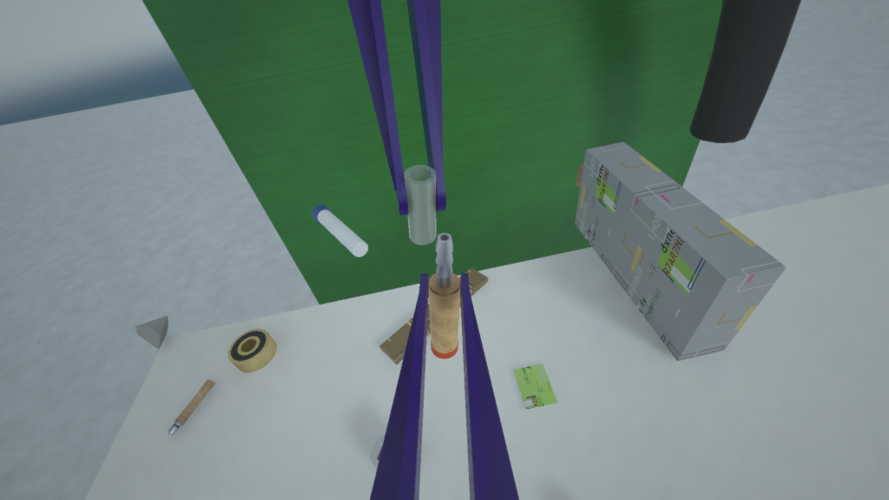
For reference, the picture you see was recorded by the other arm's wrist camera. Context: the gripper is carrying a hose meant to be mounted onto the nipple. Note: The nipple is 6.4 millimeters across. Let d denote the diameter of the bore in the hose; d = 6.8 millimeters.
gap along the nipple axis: 0 mm

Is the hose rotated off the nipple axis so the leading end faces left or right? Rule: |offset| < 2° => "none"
none
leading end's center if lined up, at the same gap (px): [444, 236]
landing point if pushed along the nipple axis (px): [422, 236]

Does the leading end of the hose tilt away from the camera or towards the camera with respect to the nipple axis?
away

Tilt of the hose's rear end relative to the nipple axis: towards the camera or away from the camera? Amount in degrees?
towards, 4°
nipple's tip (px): [444, 237]

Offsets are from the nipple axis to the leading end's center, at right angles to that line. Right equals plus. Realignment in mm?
8 mm

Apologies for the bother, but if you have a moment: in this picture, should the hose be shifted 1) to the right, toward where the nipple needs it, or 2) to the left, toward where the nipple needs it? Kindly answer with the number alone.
1
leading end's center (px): [422, 235]
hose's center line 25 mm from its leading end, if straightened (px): [419, 173]
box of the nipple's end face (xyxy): [437, 232, 451, 242]
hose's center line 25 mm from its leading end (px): [420, 176]
